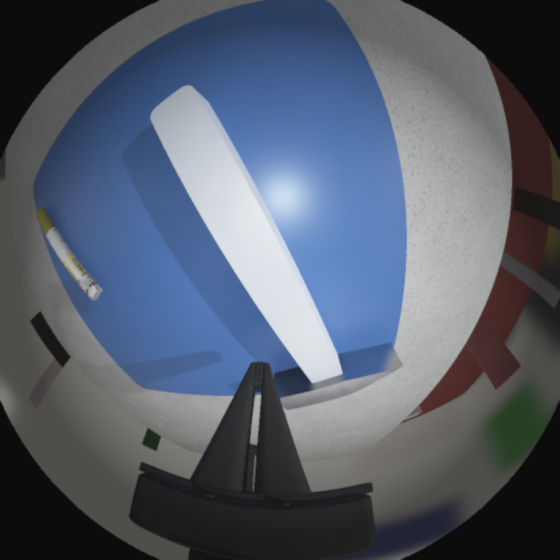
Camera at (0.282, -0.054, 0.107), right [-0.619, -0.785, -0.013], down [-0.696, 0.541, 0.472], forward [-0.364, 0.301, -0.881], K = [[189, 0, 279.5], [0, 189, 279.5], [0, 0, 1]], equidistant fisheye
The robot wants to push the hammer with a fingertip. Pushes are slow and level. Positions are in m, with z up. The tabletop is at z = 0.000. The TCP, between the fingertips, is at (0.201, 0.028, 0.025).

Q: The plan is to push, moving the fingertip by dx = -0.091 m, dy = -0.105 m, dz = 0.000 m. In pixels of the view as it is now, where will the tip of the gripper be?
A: (419, 356)

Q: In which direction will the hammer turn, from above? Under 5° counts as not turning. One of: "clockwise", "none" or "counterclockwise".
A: none

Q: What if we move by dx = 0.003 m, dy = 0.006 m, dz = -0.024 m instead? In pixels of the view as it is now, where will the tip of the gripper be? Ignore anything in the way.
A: (255, 344)

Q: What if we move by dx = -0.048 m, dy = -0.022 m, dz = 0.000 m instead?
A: (320, 382)

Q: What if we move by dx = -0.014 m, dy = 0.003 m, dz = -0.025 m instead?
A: (271, 352)

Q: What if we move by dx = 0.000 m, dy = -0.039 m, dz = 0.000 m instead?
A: (306, 345)

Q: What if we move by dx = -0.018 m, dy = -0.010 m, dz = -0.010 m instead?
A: (286, 362)
